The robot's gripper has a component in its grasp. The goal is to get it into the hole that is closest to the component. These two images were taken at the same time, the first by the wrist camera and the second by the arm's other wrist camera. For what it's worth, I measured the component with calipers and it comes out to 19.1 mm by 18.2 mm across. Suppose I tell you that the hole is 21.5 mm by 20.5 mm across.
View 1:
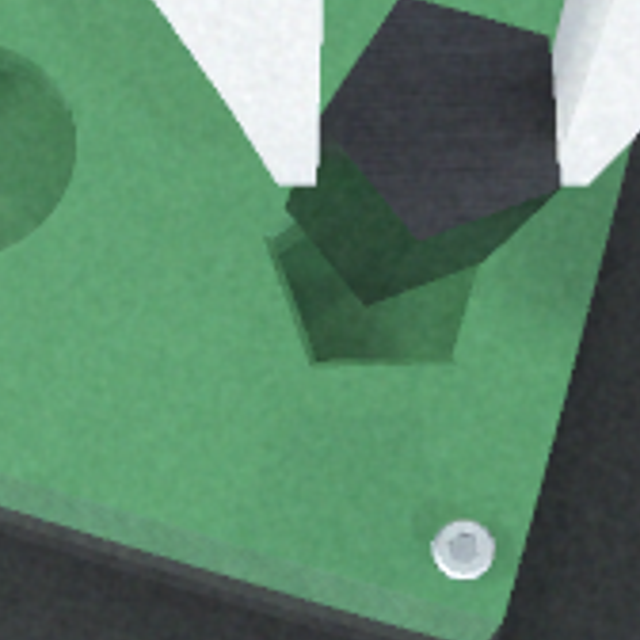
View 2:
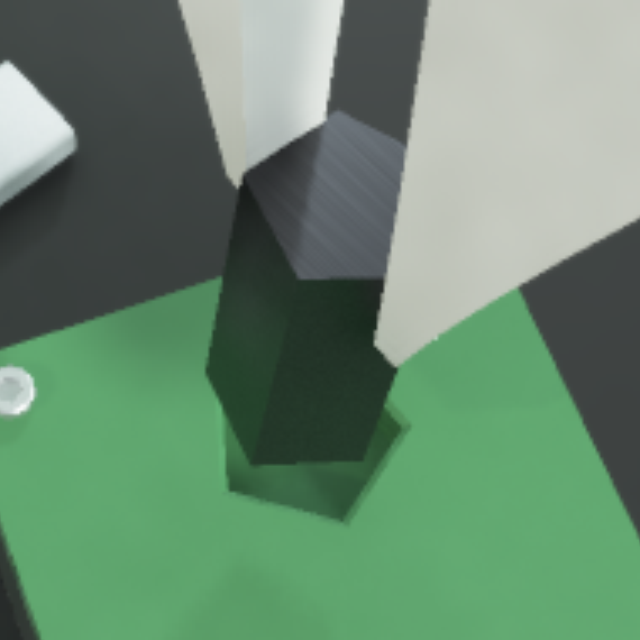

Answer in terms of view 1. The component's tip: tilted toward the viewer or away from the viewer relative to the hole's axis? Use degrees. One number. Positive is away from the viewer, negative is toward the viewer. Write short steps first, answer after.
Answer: Tip at [392, 203]
30 mm back along its center line: [440, 129]
If it were straight, that would be at [404, 78]
The difference has a component of 45.4 px toward the viewer
At about 11.88 px/mm, that's 45.4 / 11.88 = 3.8 mm
Its upper end leans asin(3.8 / 30) = 7° that way, so its tip points away from the viewer
Final answer: 7
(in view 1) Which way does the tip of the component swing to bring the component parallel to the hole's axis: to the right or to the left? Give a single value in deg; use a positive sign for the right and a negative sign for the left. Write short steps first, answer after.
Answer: Tip at [392, 203]
30 mm back along its center line: [440, 129]
If it were straight, that would be at [404, 78]
The difference has a component of 40.8 px to the right
At about 12.82 px/mm, that's 40.8 / 12.82 = 3.2 mm
Its upper end leans asin(3.2 / 30) = 6° that way, so its tip points to the left
Final answer: 6
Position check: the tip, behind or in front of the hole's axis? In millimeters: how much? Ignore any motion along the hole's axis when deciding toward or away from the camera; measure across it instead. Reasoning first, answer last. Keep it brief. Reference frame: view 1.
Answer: View 1: tip at [392, 203], hole at [381, 267]
View 2: tip at [297, 394], hole at [305, 429]
Let g be the gap along the axis, d the offset away from view 1's camera, and s the offset to the right in view 1
s ≈ 0.5 mm
In view 1 it looks 6.0 mm out along the axis: 0.29 g + 0.96 d = 6.0
In view 2 it looks 3.2 mm out along the axis: 0.34 g - 0.71 d + 0.62 s = 3.2
Solving: g = 13.2 mm, d = 2.3 mm
Final answer: behind, 2.3 mm
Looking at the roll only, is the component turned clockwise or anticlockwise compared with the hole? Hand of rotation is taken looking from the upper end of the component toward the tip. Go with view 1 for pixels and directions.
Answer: anticlockwise
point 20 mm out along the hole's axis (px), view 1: [387, 201]
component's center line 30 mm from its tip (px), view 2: [343, 233]
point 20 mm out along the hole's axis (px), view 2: [323, 365]
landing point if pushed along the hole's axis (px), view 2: [286, 435]
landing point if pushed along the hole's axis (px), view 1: [388, 247]
